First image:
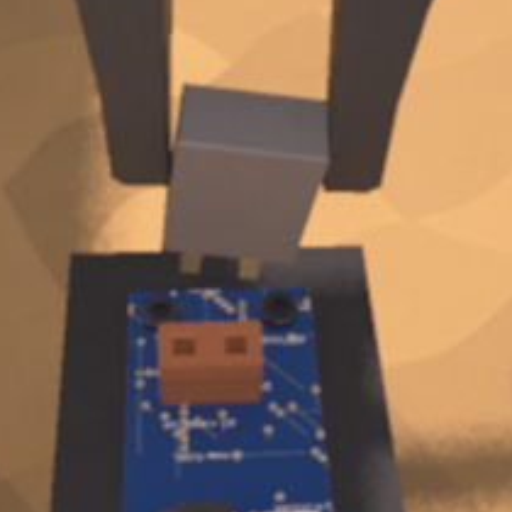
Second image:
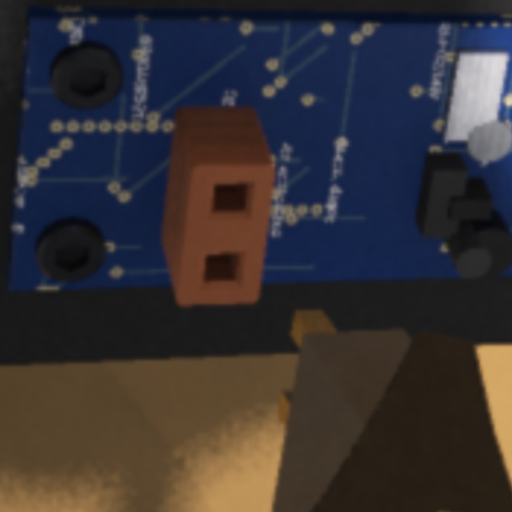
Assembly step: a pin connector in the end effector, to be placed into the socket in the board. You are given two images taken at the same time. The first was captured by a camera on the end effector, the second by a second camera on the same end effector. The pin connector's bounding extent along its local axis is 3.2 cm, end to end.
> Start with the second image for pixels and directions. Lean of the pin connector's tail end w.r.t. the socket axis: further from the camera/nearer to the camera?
nearer
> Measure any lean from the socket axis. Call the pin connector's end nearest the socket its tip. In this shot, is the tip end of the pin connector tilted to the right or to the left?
It's tilted to the left.
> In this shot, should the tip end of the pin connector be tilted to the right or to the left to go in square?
It should be tilted to the right.
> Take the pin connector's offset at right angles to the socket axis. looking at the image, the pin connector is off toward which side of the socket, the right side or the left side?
the right side
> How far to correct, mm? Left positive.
2.9 mm
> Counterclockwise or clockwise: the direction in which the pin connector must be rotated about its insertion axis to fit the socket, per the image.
counterclockwise
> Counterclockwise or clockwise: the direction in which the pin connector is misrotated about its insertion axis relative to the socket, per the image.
clockwise
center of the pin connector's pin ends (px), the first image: x=218, y=267
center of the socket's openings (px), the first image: x=209, y=343
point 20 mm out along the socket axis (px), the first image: x=208, y=264
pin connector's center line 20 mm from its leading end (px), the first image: x=239, y=183
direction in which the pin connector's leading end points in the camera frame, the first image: [-0.14, 0.59, 0.80]
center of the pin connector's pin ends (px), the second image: x=299, y=362
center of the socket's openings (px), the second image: x=226, y=235
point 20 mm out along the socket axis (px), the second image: x=262, y=359
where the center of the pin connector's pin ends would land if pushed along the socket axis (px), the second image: x=254, y=223
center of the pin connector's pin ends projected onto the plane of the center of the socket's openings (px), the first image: x=219, y=357
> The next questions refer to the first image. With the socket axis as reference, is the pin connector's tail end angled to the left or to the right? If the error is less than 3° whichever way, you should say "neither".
right
